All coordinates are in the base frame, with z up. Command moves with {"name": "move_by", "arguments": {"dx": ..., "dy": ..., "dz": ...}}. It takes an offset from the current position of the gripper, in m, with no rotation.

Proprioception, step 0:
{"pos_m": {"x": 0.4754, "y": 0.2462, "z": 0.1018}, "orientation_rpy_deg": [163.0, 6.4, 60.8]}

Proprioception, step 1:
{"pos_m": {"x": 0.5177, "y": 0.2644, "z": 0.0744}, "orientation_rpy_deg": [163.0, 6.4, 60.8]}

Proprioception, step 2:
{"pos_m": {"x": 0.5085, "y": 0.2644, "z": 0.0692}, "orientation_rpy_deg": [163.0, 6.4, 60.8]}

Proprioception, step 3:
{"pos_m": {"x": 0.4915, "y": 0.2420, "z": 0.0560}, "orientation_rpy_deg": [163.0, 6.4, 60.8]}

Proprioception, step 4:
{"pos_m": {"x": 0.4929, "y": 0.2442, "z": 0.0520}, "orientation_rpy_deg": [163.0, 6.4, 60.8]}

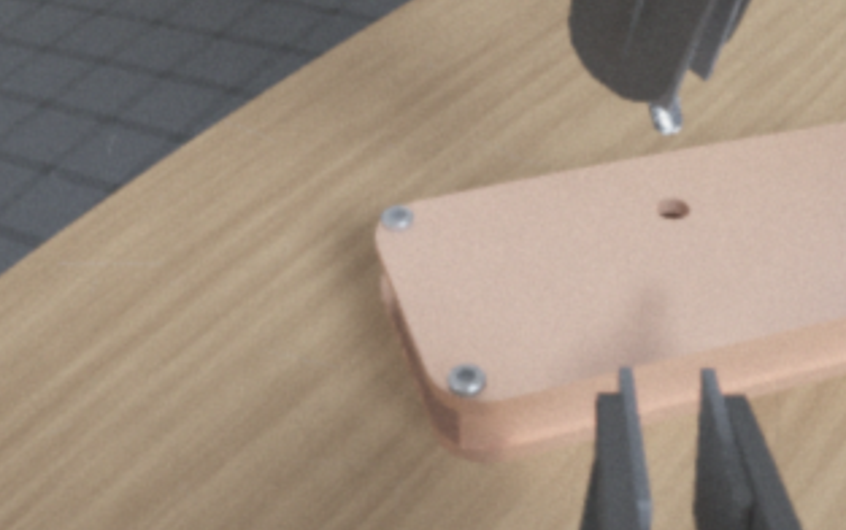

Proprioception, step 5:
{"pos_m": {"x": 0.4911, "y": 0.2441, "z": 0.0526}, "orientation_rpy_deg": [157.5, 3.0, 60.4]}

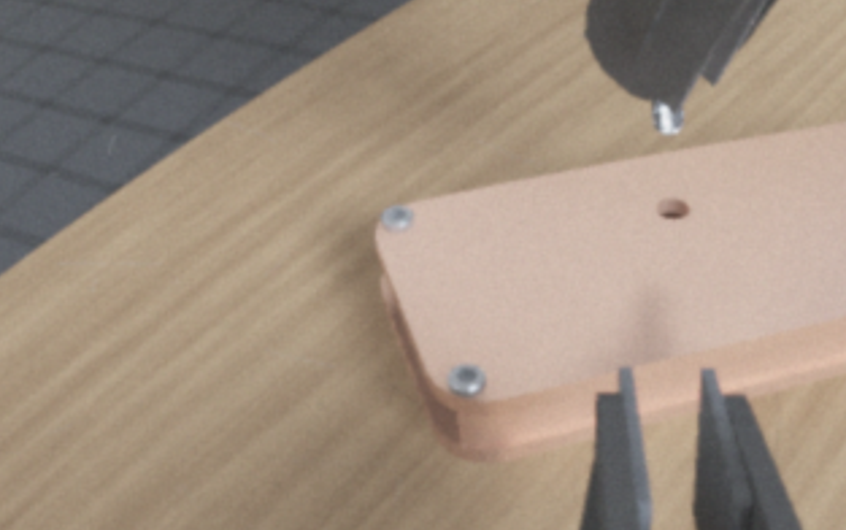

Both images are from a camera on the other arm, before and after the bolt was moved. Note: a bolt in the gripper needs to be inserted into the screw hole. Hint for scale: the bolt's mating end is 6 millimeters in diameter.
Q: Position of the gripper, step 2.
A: {"x": 0.5085, "y": 0.2644, "z": 0.0692}
